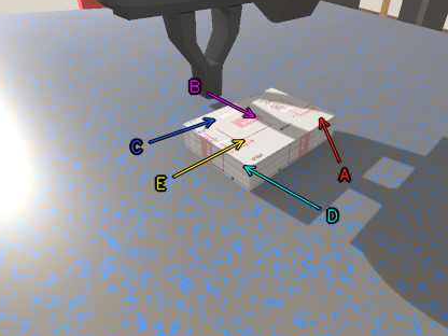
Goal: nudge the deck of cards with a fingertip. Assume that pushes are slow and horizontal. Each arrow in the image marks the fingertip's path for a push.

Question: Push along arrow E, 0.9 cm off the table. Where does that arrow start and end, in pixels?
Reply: From (174, 176) to (242, 141)

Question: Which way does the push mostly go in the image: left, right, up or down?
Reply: right

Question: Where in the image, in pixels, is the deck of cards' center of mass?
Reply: (262, 130)

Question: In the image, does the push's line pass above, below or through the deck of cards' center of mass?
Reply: Through it

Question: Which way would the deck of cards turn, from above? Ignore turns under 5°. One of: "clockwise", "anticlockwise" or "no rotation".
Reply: no rotation
